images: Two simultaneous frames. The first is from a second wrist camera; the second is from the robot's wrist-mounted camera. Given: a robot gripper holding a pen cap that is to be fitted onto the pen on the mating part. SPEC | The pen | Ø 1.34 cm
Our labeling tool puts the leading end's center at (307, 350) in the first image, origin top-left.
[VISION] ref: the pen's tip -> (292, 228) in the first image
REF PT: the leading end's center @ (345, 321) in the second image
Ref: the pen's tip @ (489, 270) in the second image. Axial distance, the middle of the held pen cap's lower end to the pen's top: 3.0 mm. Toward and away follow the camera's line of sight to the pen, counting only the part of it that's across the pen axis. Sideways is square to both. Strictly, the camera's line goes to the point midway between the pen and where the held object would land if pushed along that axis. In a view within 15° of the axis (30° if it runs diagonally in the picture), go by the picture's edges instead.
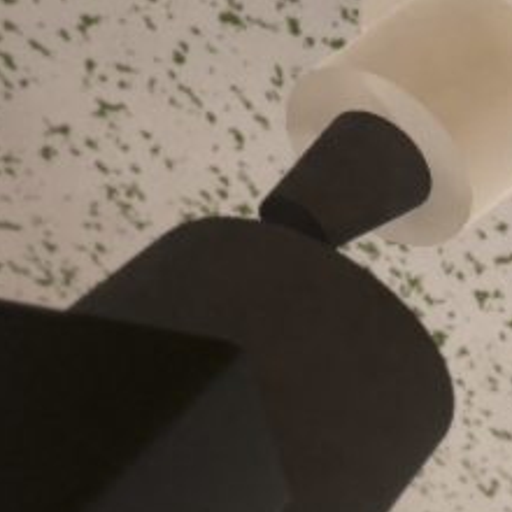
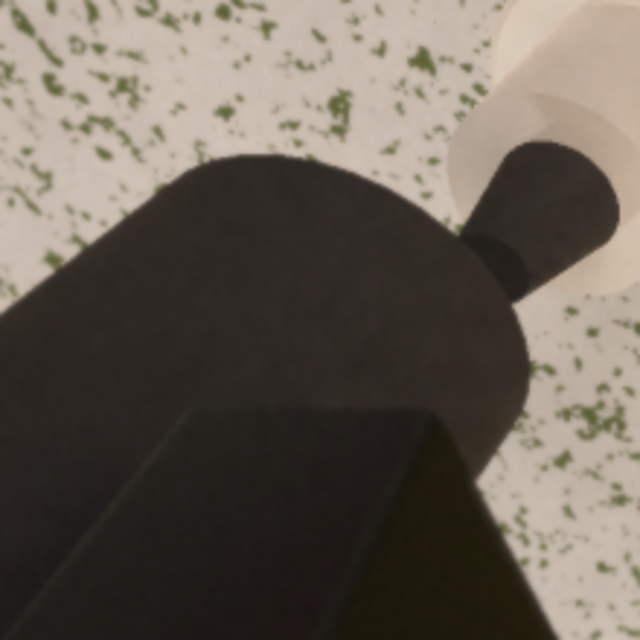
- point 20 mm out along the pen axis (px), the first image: (30, 428)
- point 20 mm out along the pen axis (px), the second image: (277, 490)
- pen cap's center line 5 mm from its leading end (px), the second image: (294, 375)
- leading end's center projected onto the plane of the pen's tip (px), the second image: (374, 293)
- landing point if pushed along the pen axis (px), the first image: (336, 323)
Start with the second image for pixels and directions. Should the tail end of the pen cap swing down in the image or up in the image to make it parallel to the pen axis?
up
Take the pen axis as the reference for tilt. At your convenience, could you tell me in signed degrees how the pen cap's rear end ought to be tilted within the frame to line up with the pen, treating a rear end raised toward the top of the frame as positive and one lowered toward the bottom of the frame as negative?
+2.6°
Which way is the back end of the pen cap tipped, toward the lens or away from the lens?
Away from the lens
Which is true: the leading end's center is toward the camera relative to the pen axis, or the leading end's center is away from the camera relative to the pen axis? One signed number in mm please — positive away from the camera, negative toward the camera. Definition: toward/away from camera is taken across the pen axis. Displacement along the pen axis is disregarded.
6
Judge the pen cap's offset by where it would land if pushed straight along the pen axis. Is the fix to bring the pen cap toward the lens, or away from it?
Toward the lens, 6 mm.
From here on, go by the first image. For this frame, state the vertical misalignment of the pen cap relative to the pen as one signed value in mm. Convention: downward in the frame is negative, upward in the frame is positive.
-5 mm
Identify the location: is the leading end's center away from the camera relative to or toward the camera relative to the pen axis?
away
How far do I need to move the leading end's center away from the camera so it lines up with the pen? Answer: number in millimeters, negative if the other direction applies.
-4
